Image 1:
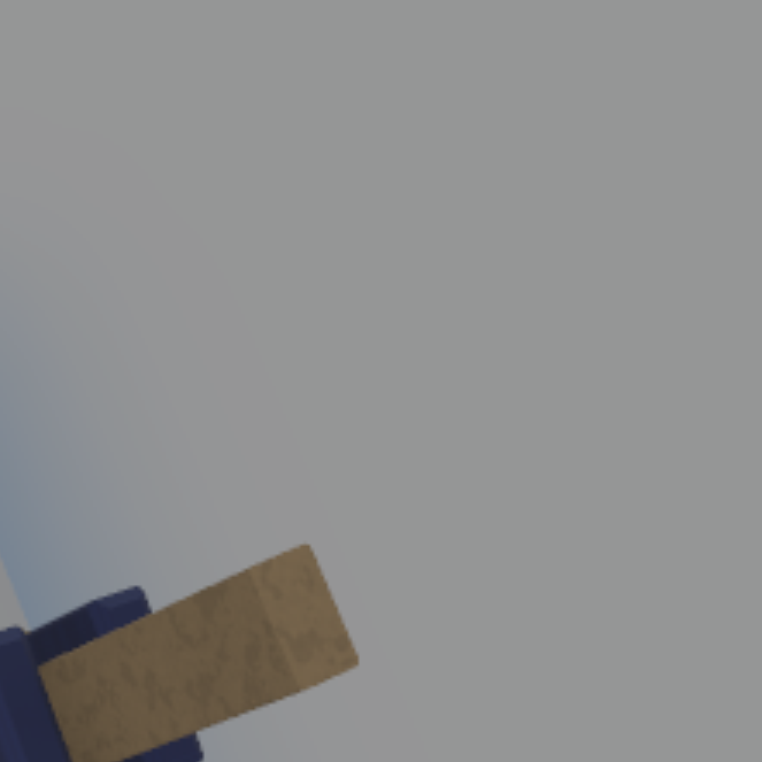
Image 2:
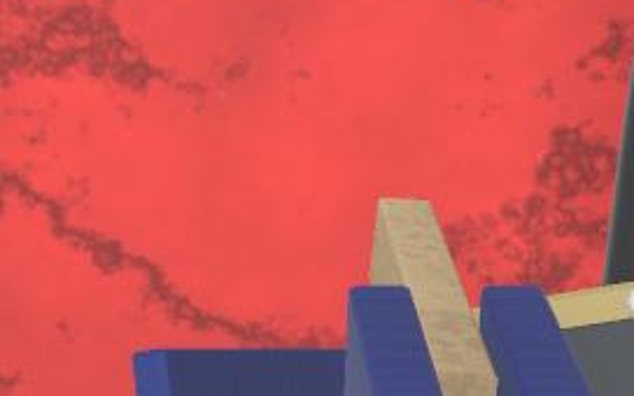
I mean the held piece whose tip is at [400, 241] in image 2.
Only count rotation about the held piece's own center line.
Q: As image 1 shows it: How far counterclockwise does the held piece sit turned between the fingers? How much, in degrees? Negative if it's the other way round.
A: 4

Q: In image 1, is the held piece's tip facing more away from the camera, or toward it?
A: Toward

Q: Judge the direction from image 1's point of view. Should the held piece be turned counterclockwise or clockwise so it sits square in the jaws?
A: Clockwise

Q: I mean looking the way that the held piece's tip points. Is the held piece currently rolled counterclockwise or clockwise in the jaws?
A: Clockwise
